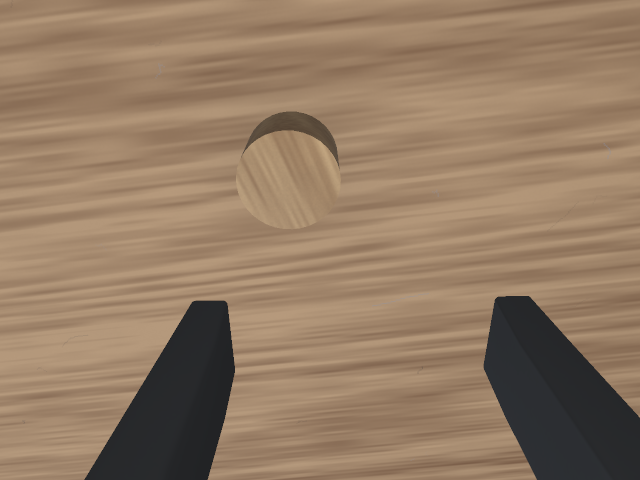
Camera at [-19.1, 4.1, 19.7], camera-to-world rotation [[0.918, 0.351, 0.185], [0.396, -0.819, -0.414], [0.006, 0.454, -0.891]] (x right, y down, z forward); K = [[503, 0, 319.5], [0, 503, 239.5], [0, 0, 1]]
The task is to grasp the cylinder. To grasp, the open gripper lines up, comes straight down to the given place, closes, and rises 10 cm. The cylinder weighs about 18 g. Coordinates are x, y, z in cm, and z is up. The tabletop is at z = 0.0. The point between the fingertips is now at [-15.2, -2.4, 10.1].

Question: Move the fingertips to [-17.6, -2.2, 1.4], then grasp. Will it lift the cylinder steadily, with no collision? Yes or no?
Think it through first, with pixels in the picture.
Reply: Open fingertips: [209, 172] and [369, 170]
Their height above the table: 1.4 cm
Way in: clear.
The fingers overlap it by 1.5 cm from their tips.
Width at the pads: 3.6 cm
Once gripped, the pads press on it head-on.
Weight: about 18 g
Center of mass: [290, 169], 0.1 cm horizontally from the middle of where it's gripped
The pads can hold that.
Answer: Yes

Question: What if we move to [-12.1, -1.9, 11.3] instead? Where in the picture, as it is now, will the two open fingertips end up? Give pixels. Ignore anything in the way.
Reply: [364, 402] and [638, 398]

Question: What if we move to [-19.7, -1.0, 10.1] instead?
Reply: [49, 222] and [340, 217]

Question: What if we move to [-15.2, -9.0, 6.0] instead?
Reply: [189, 402] and [356, 399]

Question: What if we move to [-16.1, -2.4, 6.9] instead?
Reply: [219, 259] and [429, 256]

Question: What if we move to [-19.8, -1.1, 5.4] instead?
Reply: [123, 157] and [331, 154]

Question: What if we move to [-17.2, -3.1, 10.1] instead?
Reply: [142, 335] and [400, 331]

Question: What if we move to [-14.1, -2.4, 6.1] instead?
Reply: [286, 270] and [482, 267]
